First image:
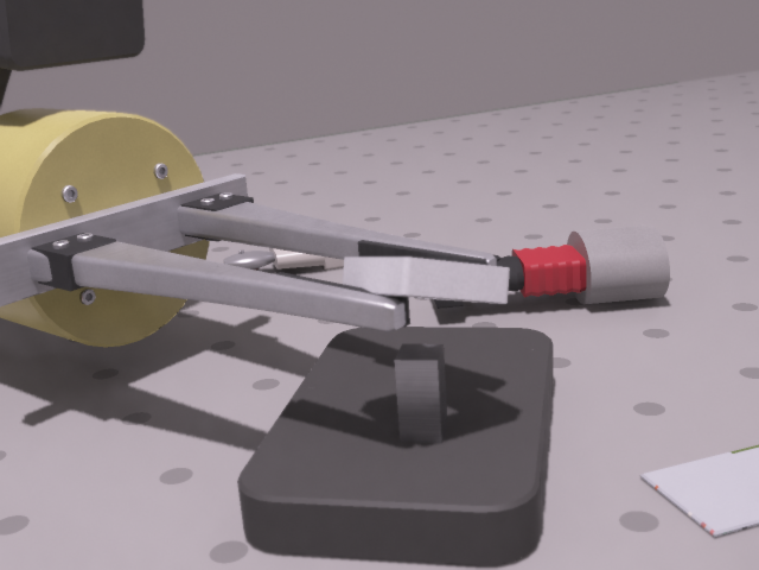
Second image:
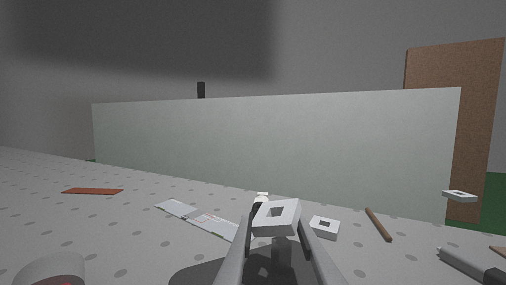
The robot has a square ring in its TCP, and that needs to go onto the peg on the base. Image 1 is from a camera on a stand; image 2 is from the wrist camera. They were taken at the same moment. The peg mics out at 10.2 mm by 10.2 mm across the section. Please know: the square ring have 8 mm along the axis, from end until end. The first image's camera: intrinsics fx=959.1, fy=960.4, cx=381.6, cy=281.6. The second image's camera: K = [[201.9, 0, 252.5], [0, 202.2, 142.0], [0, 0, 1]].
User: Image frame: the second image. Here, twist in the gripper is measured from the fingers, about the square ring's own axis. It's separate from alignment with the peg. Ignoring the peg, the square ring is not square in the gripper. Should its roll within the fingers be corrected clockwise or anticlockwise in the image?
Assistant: Anticlockwise
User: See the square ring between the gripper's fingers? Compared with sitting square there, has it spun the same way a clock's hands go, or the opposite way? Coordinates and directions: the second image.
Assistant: It has spun the same way as a clock's hands, by 19°.
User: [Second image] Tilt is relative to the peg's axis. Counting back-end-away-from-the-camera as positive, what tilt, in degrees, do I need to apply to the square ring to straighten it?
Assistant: 8 degrees
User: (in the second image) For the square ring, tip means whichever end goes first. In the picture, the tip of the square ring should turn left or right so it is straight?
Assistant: left
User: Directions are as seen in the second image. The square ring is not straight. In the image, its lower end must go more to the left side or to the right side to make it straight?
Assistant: left
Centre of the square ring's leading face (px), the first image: (422, 298)
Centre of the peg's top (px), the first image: (419, 352)
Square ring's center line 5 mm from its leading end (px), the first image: (424, 276)
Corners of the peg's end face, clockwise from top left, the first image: (402, 343), (443, 344), (437, 360), (394, 360)
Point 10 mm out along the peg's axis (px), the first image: (417, 312)
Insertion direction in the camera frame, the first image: [0.07, 0.95, 0.31]
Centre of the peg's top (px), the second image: (281, 240)
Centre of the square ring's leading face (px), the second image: (278, 222)
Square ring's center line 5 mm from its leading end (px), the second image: (276, 216)
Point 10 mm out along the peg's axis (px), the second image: (281, 226)
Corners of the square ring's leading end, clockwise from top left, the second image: (266, 211), (302, 208), (295, 236), (253, 237)
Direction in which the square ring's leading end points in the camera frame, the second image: [0.33, 0.92, 0.18]
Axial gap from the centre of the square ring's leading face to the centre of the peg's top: 13.0 mm
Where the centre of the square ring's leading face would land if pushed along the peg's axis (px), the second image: (278, 239)
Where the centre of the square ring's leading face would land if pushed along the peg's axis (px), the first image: (425, 349)
